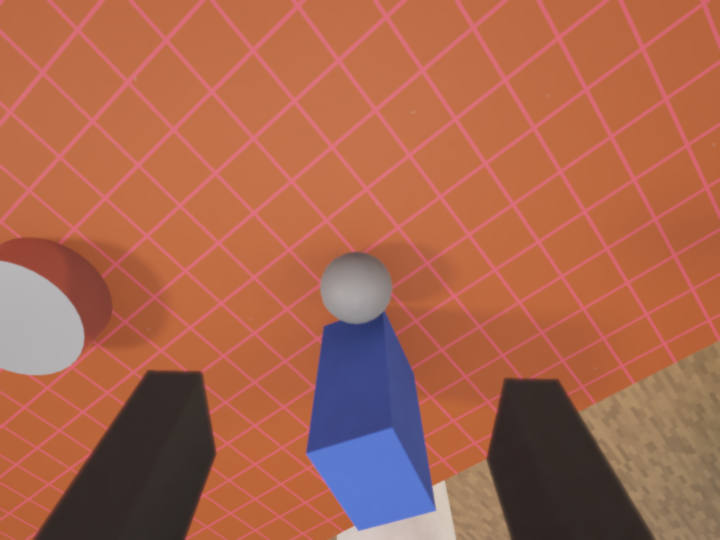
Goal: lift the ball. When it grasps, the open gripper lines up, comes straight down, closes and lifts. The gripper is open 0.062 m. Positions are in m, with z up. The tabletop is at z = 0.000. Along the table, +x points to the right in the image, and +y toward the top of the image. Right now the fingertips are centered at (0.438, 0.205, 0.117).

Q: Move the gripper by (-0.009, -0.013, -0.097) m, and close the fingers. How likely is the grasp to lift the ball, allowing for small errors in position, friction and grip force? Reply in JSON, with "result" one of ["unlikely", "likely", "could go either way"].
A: {"result": "could go either way"}
